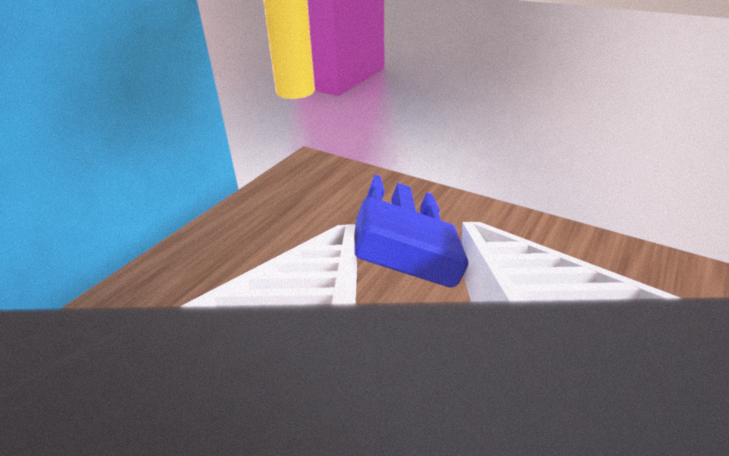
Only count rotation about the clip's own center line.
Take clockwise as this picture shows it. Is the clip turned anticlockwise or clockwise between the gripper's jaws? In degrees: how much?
clockwise, 21 deg

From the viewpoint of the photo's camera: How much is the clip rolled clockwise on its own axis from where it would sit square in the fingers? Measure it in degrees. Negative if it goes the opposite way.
21

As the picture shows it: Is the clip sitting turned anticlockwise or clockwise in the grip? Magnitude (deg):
clockwise, 21 deg

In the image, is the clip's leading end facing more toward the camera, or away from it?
away
